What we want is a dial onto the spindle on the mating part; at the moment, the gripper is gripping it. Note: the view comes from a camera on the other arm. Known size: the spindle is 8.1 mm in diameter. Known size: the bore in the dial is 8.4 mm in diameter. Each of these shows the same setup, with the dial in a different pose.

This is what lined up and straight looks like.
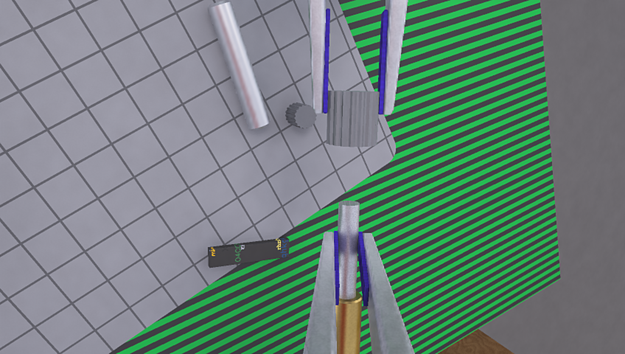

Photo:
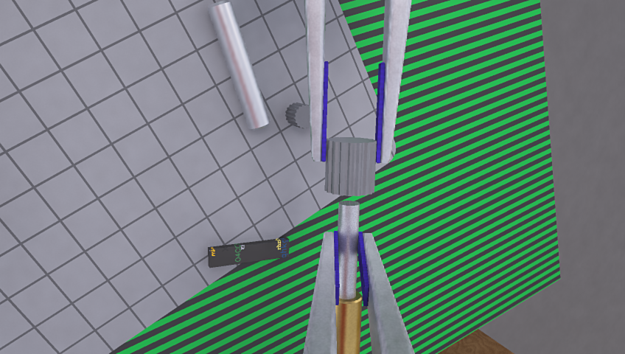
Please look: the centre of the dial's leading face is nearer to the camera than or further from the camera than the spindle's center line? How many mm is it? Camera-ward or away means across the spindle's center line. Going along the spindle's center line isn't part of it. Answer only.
0.0 mm
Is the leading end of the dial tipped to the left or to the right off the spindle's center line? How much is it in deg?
0°
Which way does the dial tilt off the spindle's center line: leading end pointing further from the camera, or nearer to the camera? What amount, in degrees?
0°
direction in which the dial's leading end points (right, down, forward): [-0.02, 0.98, 0.20]

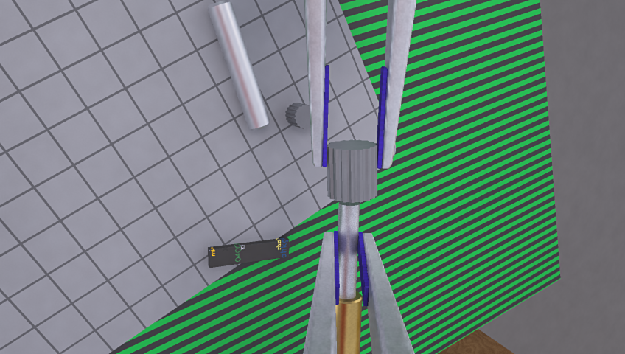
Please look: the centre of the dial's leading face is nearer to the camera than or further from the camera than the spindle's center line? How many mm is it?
0.7 mm nearer
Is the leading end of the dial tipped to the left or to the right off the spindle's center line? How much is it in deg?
3° right
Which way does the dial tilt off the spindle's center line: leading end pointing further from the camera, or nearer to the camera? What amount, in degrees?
5° further
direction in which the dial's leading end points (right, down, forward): [0.03, 0.96, 0.27]

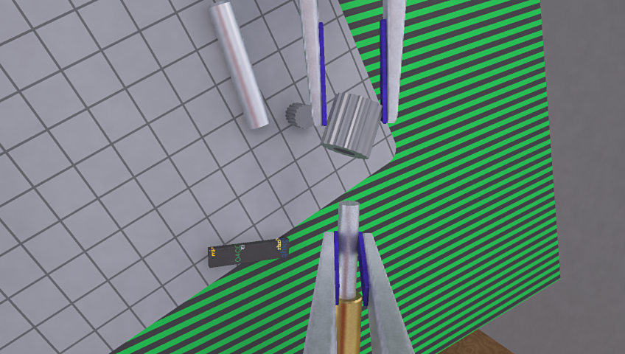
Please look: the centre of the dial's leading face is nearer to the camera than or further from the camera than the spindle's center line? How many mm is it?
2.8 mm nearer
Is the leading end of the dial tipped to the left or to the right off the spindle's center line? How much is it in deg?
15° left
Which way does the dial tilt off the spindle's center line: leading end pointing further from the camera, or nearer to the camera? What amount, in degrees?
17° nearer
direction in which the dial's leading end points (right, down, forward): [-0.30, 0.95, -0.07]

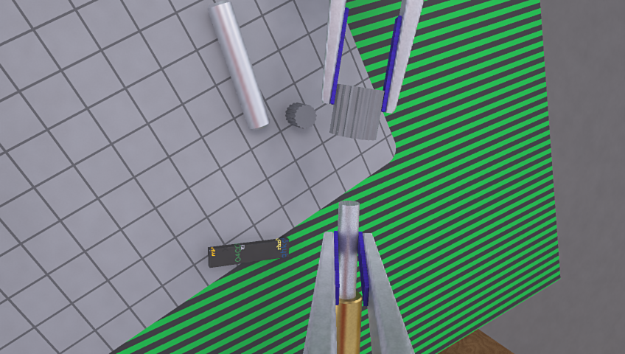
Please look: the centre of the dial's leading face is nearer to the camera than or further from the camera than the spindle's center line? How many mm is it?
13.4 mm further
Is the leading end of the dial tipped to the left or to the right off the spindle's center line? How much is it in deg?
7° left
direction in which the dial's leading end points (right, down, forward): [-0.15, 0.97, 0.20]

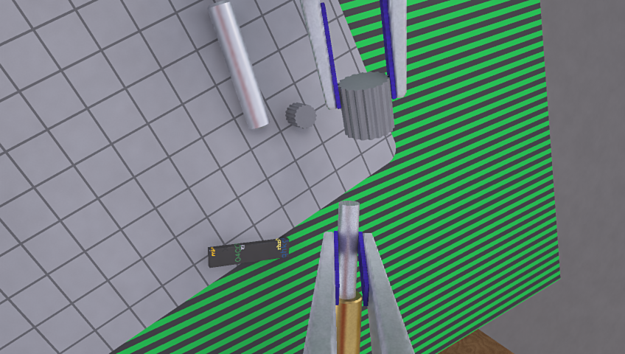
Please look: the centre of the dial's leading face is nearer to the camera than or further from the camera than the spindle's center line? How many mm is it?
5.0 mm further
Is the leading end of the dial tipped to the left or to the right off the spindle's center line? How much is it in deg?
9° right
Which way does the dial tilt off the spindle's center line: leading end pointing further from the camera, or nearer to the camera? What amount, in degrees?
20° further
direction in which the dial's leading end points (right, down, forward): [0.17, 0.85, 0.49]

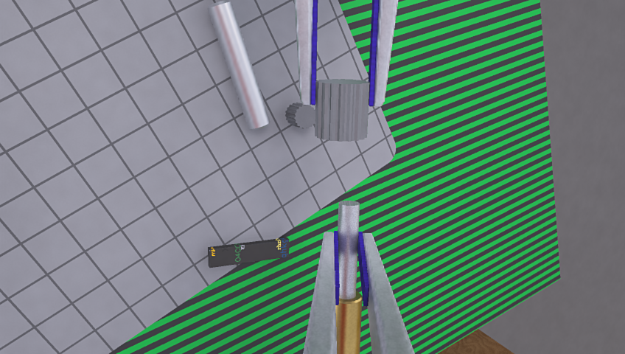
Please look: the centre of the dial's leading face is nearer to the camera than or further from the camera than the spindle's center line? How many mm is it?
5.8 mm nearer
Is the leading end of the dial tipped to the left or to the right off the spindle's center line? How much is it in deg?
0°
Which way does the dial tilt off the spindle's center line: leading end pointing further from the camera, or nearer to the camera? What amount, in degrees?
5° further
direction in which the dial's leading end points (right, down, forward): [-0.02, 0.96, 0.29]

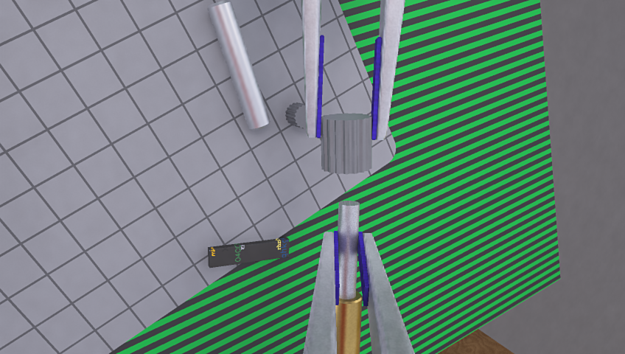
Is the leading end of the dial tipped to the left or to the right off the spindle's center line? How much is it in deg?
3° right
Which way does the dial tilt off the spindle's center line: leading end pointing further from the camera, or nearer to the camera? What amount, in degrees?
4° further
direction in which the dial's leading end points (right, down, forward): [0.03, 0.96, 0.26]
